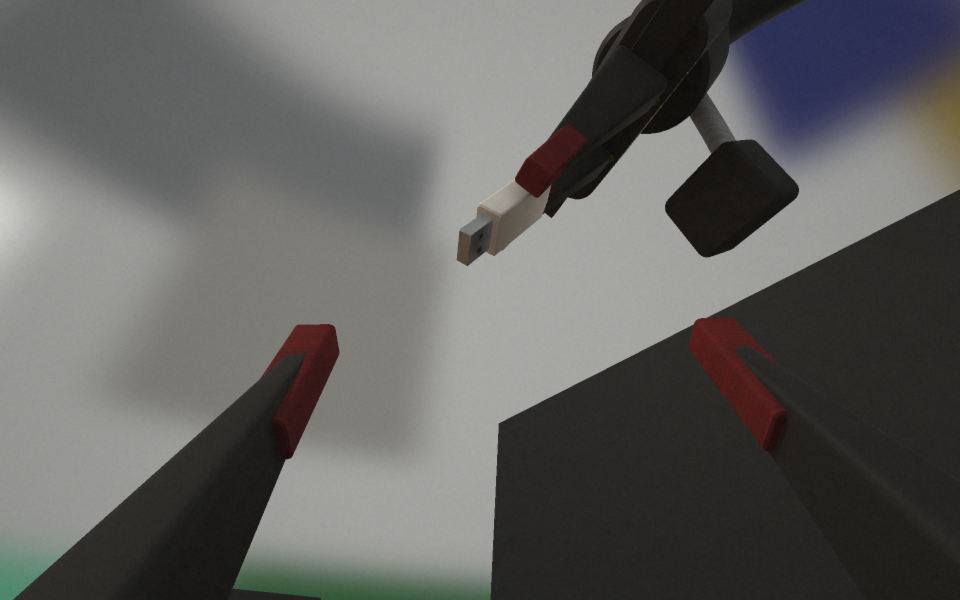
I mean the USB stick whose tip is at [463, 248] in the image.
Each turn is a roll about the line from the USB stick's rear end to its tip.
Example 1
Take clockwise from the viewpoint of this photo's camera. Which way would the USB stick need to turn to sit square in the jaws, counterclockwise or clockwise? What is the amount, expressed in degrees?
19.0° clockwise

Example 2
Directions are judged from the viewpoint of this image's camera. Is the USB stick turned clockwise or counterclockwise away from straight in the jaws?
counterclockwise

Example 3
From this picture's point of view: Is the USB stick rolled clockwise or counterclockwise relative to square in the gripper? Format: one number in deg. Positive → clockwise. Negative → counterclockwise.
-19.0

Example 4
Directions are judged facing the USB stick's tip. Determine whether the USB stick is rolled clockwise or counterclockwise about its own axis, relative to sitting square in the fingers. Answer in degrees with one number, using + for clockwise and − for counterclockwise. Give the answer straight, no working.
-19.0
